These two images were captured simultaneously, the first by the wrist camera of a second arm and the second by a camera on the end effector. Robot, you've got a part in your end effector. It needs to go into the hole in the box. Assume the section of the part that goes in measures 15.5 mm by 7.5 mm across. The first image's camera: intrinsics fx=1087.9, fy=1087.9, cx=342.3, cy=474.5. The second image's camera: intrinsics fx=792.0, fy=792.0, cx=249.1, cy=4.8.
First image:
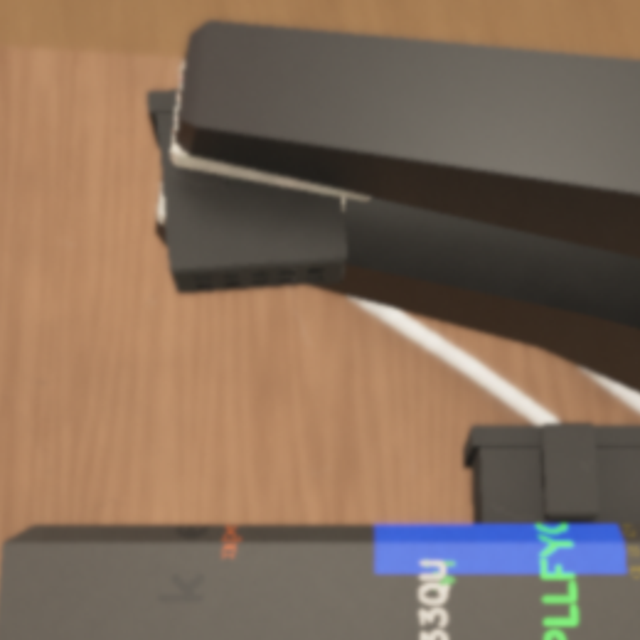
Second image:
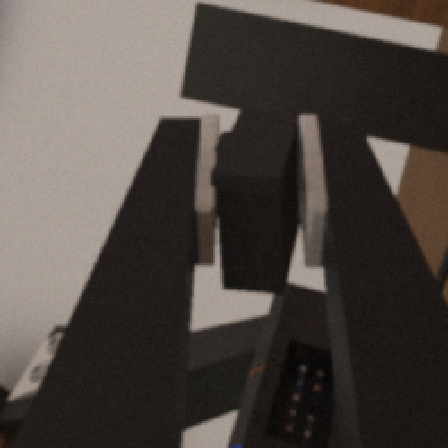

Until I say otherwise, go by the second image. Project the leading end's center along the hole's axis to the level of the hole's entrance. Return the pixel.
(247, 375)
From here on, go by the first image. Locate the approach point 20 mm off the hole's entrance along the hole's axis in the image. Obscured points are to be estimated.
(265, 337)
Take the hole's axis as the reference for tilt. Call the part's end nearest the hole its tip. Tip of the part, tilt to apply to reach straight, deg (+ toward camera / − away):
9°
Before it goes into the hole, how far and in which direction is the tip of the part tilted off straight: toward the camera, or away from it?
9° away from the camera
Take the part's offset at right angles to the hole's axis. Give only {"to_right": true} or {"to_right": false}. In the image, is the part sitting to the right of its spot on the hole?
{"to_right": false}
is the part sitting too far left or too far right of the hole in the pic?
too far left
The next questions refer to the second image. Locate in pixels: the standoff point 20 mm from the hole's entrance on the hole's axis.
(326, 284)
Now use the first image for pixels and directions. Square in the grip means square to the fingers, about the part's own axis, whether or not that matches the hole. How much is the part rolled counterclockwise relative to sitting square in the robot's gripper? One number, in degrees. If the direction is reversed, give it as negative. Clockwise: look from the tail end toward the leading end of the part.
-11
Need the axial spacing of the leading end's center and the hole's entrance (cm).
2.2
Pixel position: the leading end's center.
(259, 278)
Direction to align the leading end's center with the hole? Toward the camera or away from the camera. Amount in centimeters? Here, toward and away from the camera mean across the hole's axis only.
0.8 cm away
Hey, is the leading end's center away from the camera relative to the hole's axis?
No
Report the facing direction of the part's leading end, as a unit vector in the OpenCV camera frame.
[0.09, 0.99, -0.09]
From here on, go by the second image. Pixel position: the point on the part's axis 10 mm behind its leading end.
(261, 185)
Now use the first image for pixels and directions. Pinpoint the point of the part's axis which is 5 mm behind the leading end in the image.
(255, 224)
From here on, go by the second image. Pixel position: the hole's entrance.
(306, 392)
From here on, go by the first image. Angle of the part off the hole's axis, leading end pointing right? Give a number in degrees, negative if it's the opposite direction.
6
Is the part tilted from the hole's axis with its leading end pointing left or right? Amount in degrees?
6 degrees right
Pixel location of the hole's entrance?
(261, 539)
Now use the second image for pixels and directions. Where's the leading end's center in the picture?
(264, 254)
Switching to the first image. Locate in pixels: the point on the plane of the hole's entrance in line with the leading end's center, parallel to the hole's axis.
(254, 519)
